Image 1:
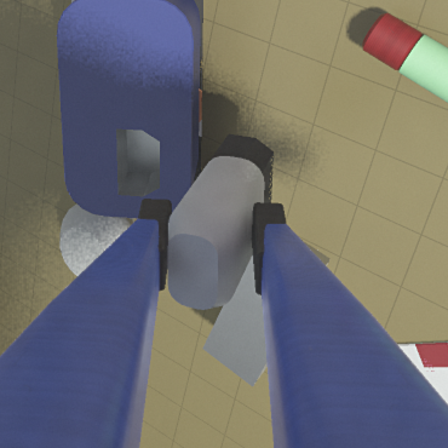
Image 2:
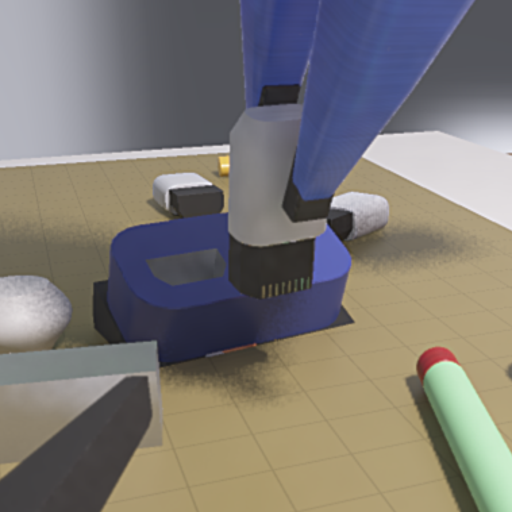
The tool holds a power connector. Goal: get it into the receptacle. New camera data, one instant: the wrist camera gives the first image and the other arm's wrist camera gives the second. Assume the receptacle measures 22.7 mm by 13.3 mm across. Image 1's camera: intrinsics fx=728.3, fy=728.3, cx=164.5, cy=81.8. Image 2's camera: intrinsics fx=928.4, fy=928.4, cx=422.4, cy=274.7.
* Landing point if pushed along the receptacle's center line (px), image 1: (252, 143)

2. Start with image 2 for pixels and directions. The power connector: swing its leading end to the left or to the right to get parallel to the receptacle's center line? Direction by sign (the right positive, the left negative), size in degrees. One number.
-7

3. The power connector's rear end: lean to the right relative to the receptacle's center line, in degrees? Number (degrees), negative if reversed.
-7

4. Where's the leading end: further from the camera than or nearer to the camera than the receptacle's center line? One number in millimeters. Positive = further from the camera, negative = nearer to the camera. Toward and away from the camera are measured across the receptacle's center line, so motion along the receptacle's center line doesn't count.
-26.2
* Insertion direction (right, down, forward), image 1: [0.14, -0.34, 0.93]
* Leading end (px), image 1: (250, 173)
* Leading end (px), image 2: (275, 284)

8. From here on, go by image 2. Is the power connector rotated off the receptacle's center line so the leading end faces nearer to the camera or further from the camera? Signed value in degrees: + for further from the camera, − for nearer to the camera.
-11

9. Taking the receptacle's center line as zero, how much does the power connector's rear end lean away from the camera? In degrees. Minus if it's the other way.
11
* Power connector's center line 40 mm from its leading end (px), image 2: (281, 145)
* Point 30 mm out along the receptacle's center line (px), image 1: (119, 212)
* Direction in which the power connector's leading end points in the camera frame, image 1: [0.36, -0.33, 0.87]
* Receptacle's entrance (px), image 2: (189, 267)
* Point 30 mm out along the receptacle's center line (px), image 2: (199, 185)
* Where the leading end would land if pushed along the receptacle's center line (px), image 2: (265, 337)
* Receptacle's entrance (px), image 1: (138, 163)

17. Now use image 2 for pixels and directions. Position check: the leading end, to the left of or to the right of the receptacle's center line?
Right

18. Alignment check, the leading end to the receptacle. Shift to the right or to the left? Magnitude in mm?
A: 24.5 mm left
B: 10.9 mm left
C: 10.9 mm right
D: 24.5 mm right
A
